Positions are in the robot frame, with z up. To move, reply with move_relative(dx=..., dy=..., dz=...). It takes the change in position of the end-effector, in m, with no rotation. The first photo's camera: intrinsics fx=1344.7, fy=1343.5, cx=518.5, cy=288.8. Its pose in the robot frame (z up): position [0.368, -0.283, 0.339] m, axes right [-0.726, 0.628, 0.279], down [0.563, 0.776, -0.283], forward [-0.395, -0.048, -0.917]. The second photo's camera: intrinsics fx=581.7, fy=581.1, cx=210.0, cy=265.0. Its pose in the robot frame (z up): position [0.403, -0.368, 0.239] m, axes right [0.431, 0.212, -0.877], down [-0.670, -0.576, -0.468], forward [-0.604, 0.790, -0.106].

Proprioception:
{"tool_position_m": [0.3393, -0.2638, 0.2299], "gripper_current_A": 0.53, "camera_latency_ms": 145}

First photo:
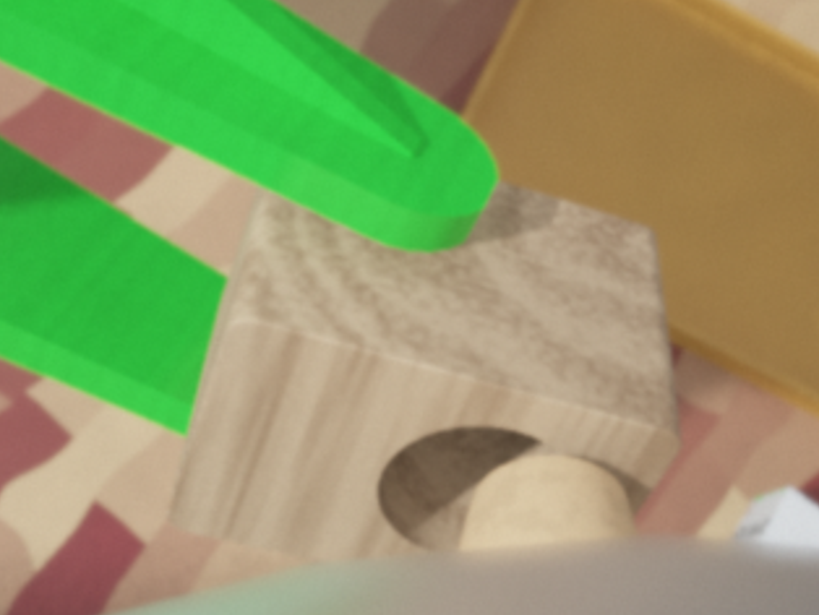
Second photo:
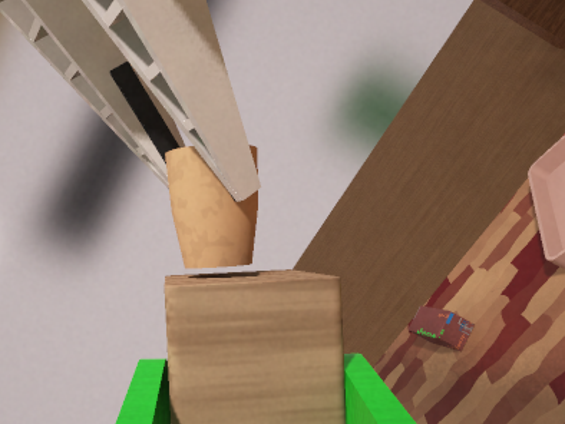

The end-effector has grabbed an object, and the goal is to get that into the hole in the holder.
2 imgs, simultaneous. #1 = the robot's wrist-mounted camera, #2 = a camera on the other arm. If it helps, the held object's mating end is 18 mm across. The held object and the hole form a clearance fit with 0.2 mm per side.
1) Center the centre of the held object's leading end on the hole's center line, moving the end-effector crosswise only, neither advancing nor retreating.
move_relative(dx=0.0046, dy=-0.0038, dz=-0.0020)
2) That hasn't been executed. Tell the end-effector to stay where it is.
move_relative(dx=0.0000, dy=0.0000, dz=0.0000)
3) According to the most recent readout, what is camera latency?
145 ms
